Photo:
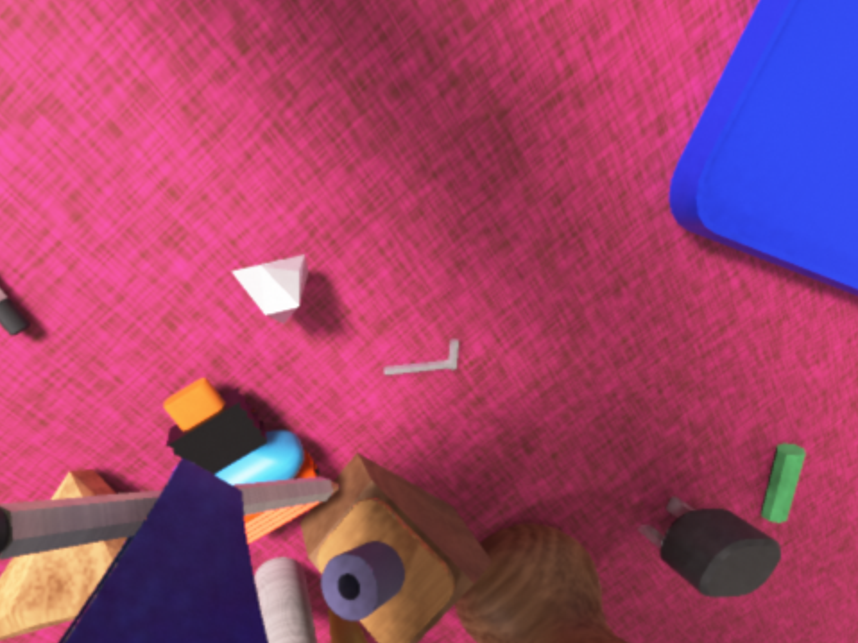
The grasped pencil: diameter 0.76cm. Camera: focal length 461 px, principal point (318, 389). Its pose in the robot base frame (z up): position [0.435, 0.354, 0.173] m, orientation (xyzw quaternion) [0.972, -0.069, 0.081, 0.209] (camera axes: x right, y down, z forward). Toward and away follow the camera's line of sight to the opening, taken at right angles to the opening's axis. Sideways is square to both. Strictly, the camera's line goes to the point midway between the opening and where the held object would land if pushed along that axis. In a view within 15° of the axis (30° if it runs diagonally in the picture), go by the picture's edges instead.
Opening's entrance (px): (348, 586)
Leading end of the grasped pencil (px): (339, 486)
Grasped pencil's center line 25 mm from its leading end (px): (299, 491)
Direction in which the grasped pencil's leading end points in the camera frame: [0.49, 0.12, 0.86]
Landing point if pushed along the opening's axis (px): (351, 484)

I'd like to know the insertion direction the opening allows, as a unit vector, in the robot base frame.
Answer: [0.57, -0.52, -0.64]

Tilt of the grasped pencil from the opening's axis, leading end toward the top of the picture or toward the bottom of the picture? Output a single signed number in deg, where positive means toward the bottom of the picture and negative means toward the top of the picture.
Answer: 0

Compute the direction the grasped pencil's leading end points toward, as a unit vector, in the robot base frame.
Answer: [0.57, -0.52, -0.64]

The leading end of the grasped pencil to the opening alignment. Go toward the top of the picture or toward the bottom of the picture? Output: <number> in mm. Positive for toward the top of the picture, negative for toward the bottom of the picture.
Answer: -31.1

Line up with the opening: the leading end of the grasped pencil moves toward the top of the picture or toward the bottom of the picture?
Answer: Down

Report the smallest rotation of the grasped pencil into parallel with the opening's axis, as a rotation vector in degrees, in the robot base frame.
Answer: [0, 0, 0]
